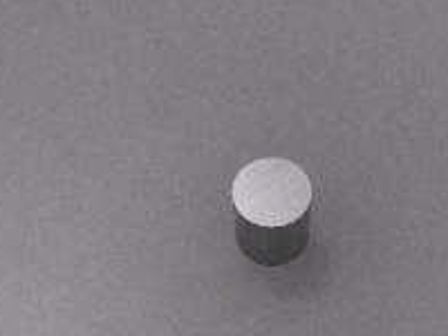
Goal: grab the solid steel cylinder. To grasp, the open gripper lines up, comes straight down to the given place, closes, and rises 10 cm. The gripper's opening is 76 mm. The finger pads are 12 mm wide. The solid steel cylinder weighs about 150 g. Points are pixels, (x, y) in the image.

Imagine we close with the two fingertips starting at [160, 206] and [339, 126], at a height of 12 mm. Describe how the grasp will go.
The fingers miss it, and close on air.
